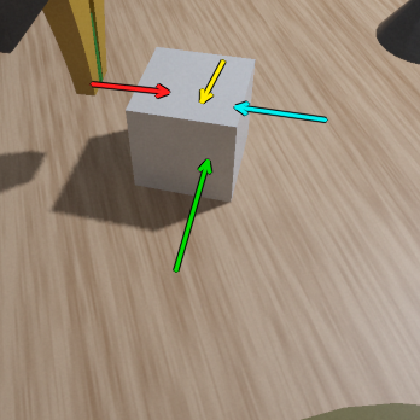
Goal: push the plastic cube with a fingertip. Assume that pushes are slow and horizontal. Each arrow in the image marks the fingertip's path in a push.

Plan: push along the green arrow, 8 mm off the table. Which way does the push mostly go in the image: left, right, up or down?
up

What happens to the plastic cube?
It slides, and turns counterclockwise by about 15° (seen from above).
